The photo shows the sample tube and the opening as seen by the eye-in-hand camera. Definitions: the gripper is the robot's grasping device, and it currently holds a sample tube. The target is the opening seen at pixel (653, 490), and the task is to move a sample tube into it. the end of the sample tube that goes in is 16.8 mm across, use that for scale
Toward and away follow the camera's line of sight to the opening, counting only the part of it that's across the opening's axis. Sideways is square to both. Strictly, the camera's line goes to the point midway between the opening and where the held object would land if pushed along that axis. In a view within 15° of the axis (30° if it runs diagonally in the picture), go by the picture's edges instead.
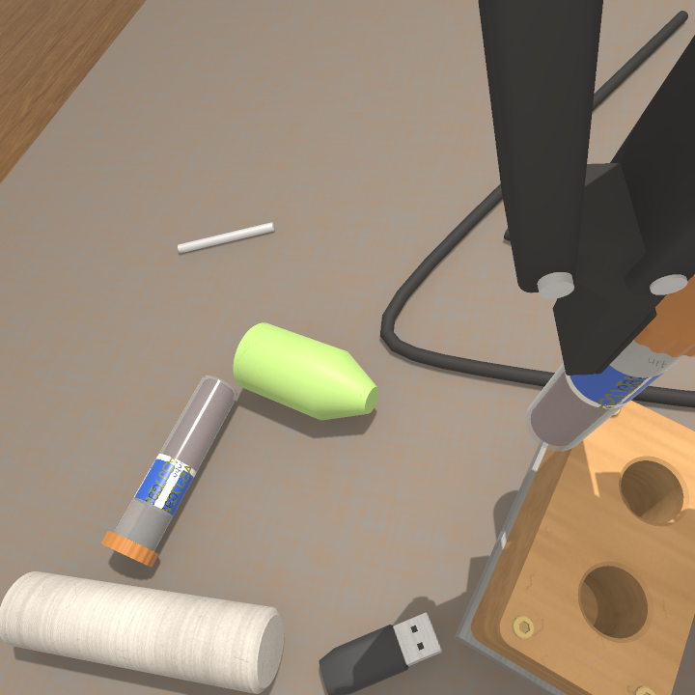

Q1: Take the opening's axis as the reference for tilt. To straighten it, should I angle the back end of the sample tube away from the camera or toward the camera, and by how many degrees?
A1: Away from the camera, 2 degrees
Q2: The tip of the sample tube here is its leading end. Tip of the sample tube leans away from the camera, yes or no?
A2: Yes
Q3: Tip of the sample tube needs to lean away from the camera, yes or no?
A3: No
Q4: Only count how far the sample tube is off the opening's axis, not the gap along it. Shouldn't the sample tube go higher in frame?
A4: No
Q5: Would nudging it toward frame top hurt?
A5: Yes
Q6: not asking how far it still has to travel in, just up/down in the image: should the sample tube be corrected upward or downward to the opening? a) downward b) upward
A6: a
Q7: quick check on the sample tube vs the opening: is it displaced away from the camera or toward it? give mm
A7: toward the camera, 13.9 mm
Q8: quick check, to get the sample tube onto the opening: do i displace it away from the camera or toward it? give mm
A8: away from the camera, 13.9 mm
